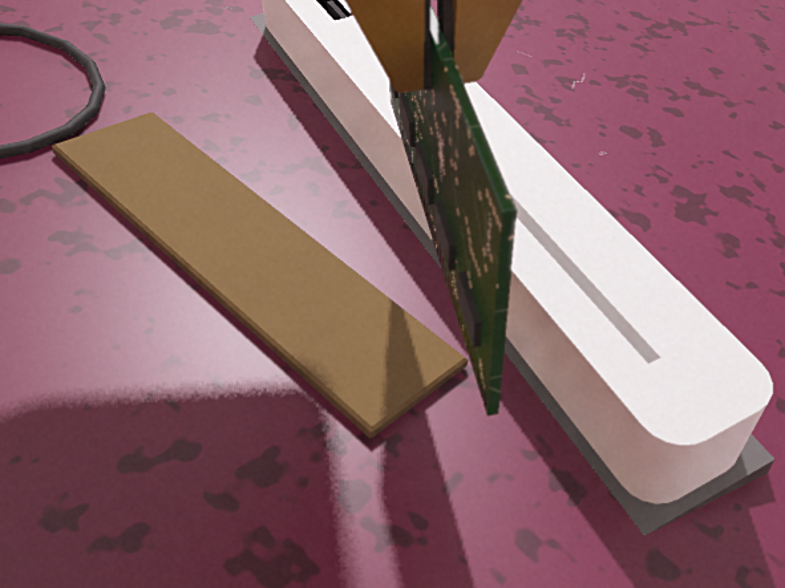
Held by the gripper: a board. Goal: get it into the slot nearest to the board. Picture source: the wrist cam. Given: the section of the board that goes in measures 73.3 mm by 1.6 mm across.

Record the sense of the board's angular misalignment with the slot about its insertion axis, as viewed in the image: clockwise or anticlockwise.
clockwise
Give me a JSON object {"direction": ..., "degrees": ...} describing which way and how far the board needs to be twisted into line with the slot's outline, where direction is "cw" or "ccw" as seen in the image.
{"direction": "ccw", "degrees": 16}
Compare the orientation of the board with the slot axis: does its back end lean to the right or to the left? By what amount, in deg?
0°
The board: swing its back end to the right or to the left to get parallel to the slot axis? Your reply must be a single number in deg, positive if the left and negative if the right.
0
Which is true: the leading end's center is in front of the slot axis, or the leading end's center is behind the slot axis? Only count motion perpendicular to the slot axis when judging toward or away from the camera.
In front
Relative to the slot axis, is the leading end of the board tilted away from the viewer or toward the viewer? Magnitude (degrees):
0°
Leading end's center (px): (434, 232)
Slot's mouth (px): (528, 221)
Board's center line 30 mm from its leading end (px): (432, 77)
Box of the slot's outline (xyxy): [429, 116, 659, 362]
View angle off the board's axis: 45°
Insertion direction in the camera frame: [0.01, 0.65, 0.76]
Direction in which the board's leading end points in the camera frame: [0.01, 0.65, 0.76]
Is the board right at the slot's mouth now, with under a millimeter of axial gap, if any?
No
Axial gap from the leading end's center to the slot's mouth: 11.3 mm
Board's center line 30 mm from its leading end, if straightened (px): (431, 76)
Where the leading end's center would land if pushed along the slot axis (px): (435, 277)
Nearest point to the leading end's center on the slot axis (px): (533, 176)
